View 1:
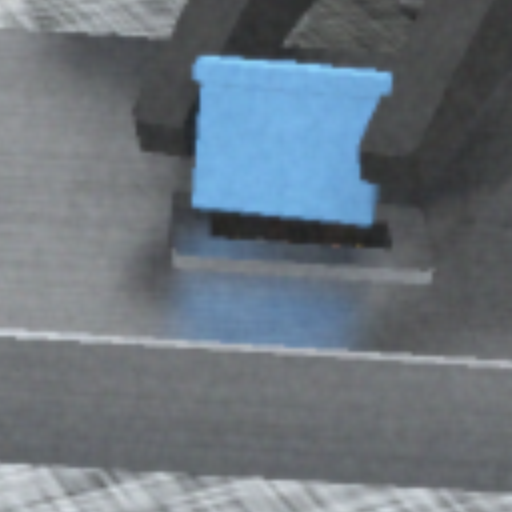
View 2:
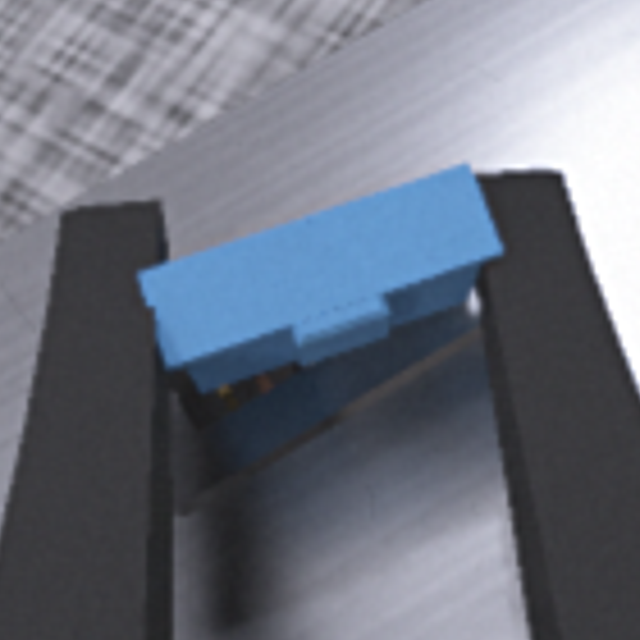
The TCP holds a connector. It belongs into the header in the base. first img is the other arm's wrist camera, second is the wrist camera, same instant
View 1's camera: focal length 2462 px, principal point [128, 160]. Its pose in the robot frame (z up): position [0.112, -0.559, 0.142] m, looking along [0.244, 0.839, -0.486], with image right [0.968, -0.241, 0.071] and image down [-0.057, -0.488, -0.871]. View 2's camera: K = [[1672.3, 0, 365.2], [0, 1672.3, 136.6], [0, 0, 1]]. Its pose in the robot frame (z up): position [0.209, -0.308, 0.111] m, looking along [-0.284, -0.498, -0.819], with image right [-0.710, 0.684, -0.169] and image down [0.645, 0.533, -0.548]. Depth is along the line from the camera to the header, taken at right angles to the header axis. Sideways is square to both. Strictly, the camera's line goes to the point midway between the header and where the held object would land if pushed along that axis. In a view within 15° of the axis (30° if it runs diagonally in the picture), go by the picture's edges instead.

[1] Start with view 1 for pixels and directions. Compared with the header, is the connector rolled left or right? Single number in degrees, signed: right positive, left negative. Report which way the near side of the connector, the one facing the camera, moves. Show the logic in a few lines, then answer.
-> Across its leading end, its midline runs from [195, 204] to [373, 222]
Matched to the header, that would run from [194, 207] to [373, 219]
So it's rolled about 12° left
=> -12
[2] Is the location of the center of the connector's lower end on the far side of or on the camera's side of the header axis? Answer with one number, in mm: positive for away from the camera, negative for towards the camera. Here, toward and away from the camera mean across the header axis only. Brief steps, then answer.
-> View 1: leading end at [284, 213], header at [300, 230]
View 2: leading end at [324, 310], header at [301, 328]
Let g be the gap along the axis, d the offset away from view 1's camera, and s the offset to the right in view 1
s ≈ -1.8 mm
In view 1 it looks 1.5 mm out along the axis: 0.86 g + 0.5 d = 1.5
In view 2 it looks 0.5 mm out along the axis: 0.49 g - 0.87 d - 0.01 s = 0.5
Solving: g = 1.6 mm, d = 0.3 mm
=> 0.3
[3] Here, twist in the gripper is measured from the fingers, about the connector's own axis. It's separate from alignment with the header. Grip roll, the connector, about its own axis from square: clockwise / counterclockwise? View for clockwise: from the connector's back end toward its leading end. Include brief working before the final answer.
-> Across its leading end, its midline runs from [195, 204] to [373, 222]
Square in the fingers, that would run from [201, 201] to [368, 226]
So it's rolled about 14° counterclockwise
=> counterclockwise
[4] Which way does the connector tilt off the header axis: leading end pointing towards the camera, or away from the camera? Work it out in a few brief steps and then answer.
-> If it were straight, the connector would be seen about 60° from end-on
It's seen about 80° from end-on
Its back end leans 80 - 60 = 20° away from the camera, so its leading end points towards the camera
=> towards
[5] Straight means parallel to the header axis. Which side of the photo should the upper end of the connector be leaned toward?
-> The right.
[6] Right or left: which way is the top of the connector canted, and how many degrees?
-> Left, 2 degrees
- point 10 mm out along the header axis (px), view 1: [310, 143]
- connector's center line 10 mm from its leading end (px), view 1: [292, 115]
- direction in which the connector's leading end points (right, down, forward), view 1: [-0.07, 0.99, 0.15]
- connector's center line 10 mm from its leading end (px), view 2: [322, 279]
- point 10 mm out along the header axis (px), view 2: [268, 252]
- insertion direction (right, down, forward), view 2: [0.17, 0.55, 0.82]
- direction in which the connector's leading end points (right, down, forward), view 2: [-0.01, 0.28, 0.96]
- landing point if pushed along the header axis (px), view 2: [329, 320]
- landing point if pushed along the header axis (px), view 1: [282, 226]
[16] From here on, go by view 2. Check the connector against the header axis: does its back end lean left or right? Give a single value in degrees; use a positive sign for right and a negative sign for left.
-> 3
